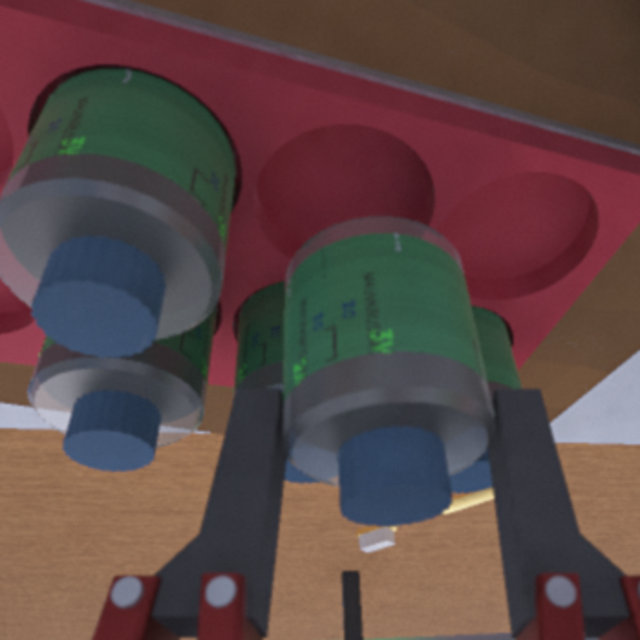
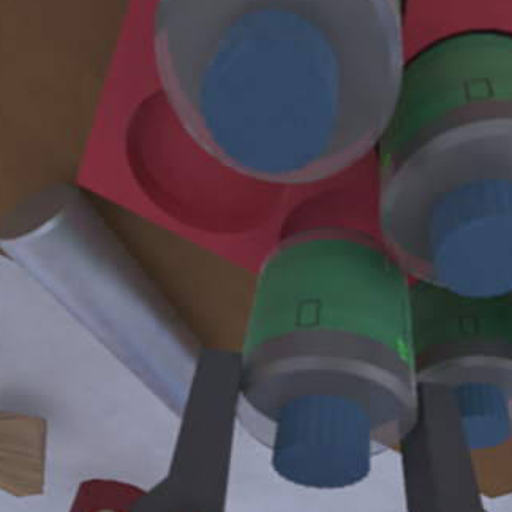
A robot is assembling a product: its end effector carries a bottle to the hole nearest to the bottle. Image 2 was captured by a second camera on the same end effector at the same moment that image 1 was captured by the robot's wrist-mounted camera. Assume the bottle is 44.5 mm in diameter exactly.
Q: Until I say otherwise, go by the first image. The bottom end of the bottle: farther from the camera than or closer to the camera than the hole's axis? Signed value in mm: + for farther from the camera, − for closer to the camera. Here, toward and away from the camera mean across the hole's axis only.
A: 4.9
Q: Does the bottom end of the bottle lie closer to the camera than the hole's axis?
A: No
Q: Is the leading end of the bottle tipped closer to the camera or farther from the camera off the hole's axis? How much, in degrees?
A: 2.7 degrees closer
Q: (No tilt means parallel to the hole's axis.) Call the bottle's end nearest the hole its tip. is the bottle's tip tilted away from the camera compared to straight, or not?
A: no
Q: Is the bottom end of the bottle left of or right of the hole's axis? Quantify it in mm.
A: 5.7 mm right
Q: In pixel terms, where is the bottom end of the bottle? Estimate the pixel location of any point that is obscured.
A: (374, 279)
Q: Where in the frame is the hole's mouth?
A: (346, 208)
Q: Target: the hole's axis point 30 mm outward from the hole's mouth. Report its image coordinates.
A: (351, 287)
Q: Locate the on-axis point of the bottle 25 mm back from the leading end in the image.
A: (382, 359)
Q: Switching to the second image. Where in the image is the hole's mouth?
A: (349, 250)
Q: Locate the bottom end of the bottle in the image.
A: (333, 284)
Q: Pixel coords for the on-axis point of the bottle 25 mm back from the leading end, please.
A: (328, 347)
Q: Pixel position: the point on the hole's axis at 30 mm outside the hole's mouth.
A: (345, 316)
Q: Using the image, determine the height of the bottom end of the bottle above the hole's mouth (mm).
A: 23.0
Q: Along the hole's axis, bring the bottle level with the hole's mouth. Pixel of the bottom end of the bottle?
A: (337, 235)
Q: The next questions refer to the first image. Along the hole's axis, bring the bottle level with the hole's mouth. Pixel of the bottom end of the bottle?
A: (368, 220)
